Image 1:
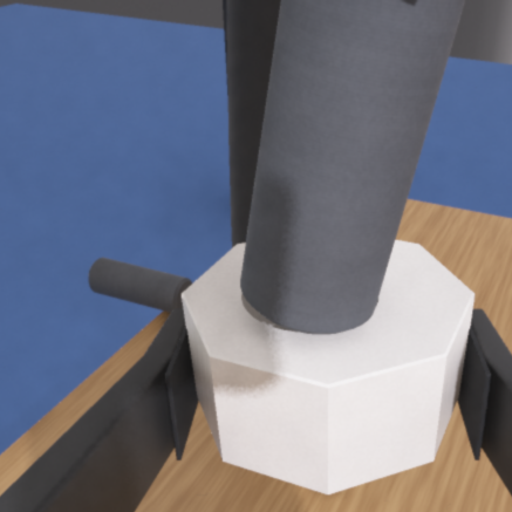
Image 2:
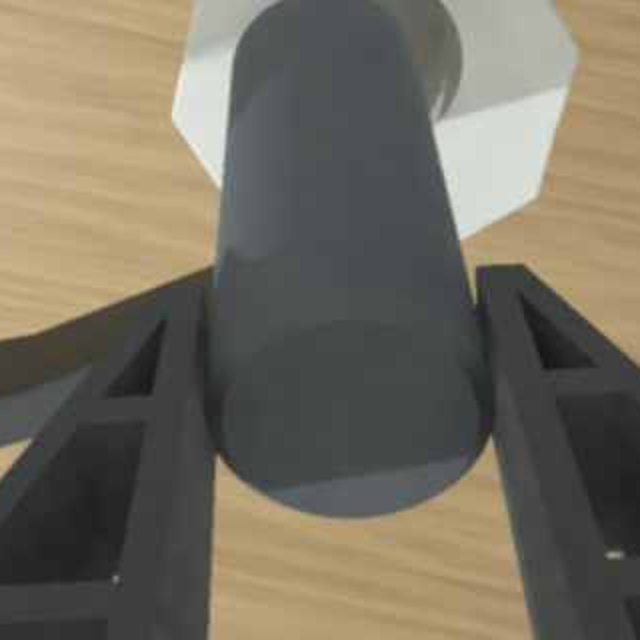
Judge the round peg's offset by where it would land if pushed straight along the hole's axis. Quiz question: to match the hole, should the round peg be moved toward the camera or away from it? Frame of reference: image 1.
Away from it
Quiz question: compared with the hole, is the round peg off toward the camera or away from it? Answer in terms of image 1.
Toward it
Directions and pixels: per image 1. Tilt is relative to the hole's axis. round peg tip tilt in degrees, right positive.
-11
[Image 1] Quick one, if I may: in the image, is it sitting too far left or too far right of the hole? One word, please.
left
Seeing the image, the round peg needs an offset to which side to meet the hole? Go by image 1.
The right
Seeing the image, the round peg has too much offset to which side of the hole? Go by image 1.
The left
